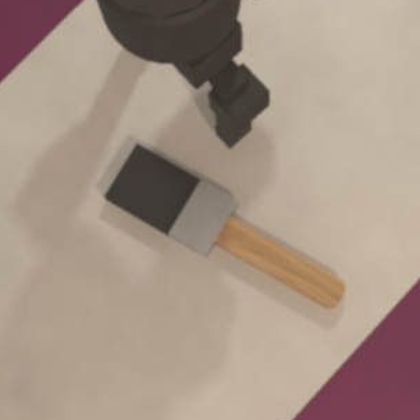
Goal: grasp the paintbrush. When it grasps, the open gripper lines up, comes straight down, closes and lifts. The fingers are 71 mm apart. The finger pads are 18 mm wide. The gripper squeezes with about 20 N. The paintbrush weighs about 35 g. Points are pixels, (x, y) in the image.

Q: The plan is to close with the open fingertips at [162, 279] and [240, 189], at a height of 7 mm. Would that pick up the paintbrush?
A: Yes.
